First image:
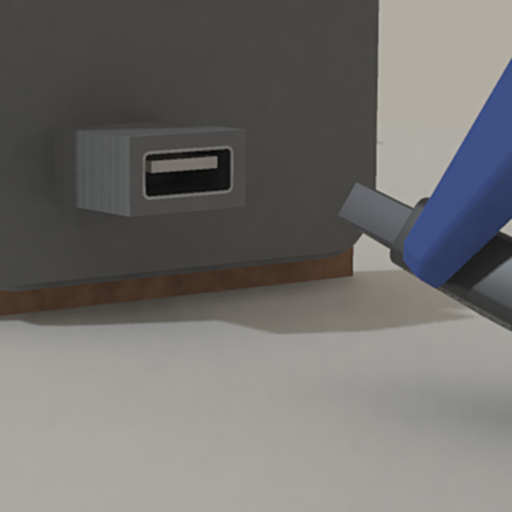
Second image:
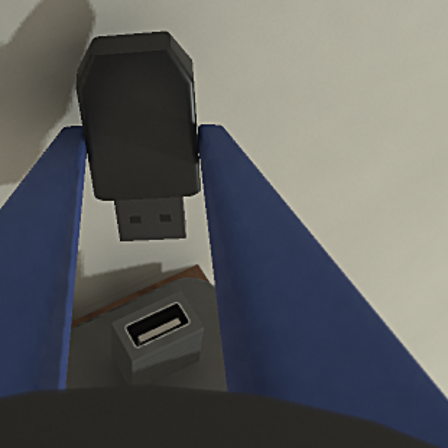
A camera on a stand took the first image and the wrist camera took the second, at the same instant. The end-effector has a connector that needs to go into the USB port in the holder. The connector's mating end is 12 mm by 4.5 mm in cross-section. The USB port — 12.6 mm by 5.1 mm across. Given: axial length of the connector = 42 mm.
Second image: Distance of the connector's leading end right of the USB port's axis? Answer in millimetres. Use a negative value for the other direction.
-1.9
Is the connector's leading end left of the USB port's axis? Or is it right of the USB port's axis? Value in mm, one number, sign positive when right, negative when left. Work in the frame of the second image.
-1.9
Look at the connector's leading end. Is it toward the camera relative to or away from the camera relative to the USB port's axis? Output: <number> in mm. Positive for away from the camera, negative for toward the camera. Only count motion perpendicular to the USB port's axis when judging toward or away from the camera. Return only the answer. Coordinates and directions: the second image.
+1.4
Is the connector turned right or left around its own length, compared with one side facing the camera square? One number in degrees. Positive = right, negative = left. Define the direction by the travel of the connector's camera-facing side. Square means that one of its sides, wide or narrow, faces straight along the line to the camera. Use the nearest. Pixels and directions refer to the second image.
-4
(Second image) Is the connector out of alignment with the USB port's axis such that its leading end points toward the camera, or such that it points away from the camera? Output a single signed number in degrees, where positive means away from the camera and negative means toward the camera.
-11
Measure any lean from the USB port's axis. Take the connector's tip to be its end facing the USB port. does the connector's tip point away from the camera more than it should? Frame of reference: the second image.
no
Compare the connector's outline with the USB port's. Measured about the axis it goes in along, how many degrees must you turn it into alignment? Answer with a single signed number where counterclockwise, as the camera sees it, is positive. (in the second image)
+28 degrees
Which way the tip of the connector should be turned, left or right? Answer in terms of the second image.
It should be turned to the left.
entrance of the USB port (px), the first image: [188, 172]
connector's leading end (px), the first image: [380, 219]
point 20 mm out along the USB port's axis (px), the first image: [290, 187]
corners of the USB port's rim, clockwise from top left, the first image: [144, 154], [230, 148], [230, 190], [144, 197]
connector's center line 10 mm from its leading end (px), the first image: [441, 250]
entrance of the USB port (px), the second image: [157, 324]
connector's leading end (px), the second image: [152, 231]
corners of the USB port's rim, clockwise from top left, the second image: [125, 327], [177, 302], [189, 322], [136, 347]
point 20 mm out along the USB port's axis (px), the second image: [160, 278]
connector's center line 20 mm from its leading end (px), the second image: [143, 150]
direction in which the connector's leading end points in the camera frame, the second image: [0.15, 0.78, 0.61]
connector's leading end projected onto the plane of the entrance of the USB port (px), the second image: [148, 317]
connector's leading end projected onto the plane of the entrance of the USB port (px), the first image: [194, 190]
